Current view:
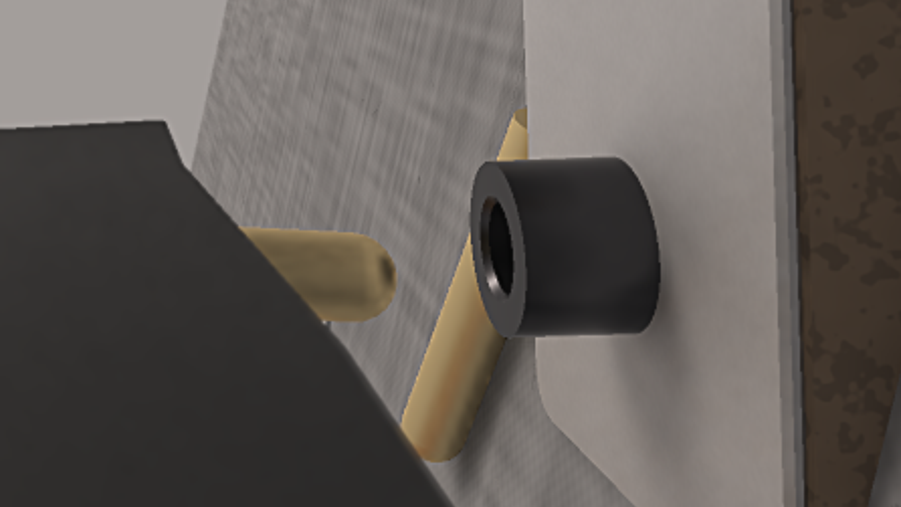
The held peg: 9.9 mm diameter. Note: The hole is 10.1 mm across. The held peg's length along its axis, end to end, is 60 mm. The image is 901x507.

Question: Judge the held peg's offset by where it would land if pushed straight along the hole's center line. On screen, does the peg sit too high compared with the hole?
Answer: No
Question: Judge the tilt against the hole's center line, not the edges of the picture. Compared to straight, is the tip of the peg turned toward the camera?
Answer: No
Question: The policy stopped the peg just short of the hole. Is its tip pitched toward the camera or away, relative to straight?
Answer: Its tip is pitched away from the camera.
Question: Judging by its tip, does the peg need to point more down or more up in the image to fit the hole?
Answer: up
